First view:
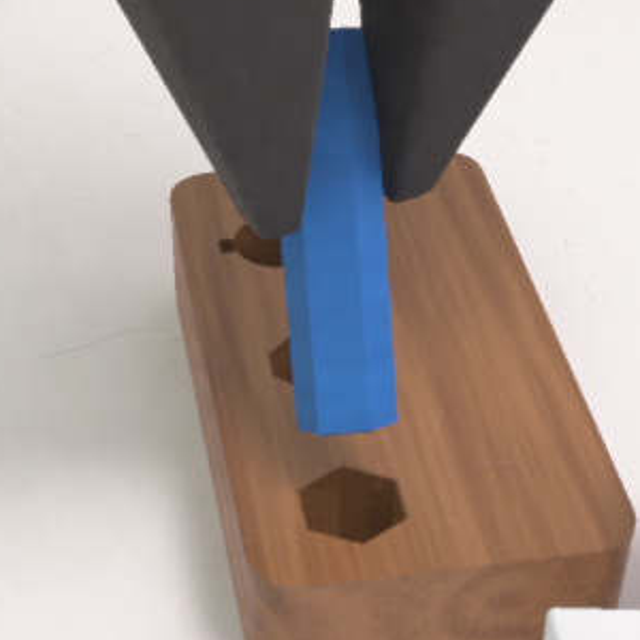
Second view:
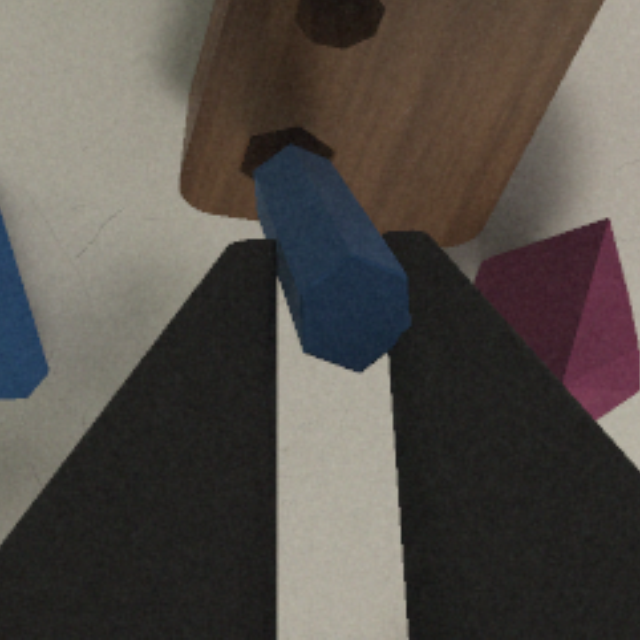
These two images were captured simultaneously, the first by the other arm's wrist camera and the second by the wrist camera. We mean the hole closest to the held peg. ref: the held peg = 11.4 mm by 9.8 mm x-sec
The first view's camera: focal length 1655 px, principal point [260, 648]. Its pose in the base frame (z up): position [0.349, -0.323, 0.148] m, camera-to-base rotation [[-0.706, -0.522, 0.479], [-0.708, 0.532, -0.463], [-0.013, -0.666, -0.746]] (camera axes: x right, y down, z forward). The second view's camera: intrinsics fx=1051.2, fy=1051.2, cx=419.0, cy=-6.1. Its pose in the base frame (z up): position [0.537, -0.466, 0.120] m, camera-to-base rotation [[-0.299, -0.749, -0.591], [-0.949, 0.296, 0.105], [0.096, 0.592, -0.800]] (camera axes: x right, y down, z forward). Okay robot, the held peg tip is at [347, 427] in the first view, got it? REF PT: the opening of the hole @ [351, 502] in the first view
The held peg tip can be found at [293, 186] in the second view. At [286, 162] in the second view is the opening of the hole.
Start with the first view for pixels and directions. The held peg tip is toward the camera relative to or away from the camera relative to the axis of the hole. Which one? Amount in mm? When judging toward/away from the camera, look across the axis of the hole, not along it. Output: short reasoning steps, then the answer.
The first view: leading end at [347, 427], hole at [351, 502]
The second view: leading end at [293, 186], hole at [286, 162]
Let g be the gap along the axis, d the offset away from the first view's camera, and s the offset to the right in the first view
s ≈ -0.8 mm
In the first view it looks 8.4 mm out along the axis: 0.73 g + 0.68 d = 8.4
In the second view it looks 3.1 mm out along the axis: 0.71 g - 0.63 d + 0.31 s = 3.1
Solving: g = 8.0 mm, d = 3.7 mm
Answer: Away, 3.7 mm
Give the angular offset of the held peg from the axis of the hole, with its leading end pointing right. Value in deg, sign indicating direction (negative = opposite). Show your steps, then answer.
Leading end at [347, 427]
30 mm back along its center line: [326, 149]
If it were straight, that would be at [355, 194]
The difference has a component of 32.2 px left
At about 9.72 px/mm, that's 32.2 / 9.72 = 3.3 mm
Its tail end leans asin(3.3 / 30) = 6° that way, so its leading end points right
Answer: 6
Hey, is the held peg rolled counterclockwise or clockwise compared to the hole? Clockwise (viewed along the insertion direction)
Counterclockwise
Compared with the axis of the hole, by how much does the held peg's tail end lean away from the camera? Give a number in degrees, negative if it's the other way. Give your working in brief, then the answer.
If it were straight, the held peg would be seen about 49° from end-on
It's seen about 80° from end-on
Its tail end leans 80 - 49 = 31° away from the camera, so its leading end points toward the camera
Answer: 31
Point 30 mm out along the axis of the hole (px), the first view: [360, 284]
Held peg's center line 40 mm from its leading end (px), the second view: [352, 307]
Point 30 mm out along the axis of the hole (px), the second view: [285, 353]
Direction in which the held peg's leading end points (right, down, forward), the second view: [-0.25, -0.10, 0.96]
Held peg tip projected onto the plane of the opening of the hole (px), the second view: [293, 142]
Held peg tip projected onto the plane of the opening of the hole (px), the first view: [345, 480]
